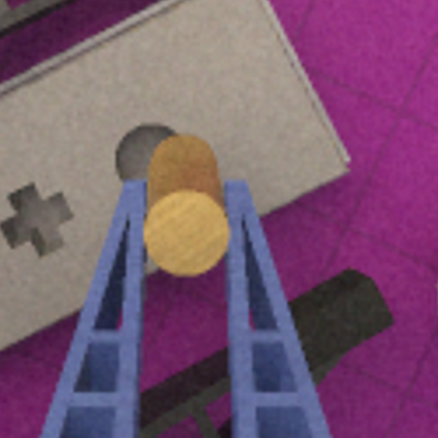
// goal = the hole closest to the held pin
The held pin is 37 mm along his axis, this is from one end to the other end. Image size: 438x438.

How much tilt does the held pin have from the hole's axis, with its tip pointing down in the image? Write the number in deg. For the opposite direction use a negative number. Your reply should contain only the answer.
0.5
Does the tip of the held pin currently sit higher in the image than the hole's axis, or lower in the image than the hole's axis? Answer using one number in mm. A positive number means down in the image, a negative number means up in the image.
-2.0
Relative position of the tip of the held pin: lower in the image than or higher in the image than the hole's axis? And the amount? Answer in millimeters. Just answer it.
higher, 2.0 mm
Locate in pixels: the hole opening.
(152, 160)
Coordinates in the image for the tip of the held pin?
(183, 168)
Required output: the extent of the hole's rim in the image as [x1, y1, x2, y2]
[115, 123, 189, 197]
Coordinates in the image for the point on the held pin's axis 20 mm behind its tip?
(185, 199)
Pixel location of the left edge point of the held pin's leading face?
(149, 168)
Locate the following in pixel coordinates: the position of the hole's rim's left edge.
(115, 160)
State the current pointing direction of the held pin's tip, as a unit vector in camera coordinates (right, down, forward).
[-0.01, -0.01, 1.00]
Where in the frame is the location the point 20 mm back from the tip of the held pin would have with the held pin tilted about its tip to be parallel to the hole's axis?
(182, 201)
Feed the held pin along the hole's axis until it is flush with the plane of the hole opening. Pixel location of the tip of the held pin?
(184, 148)
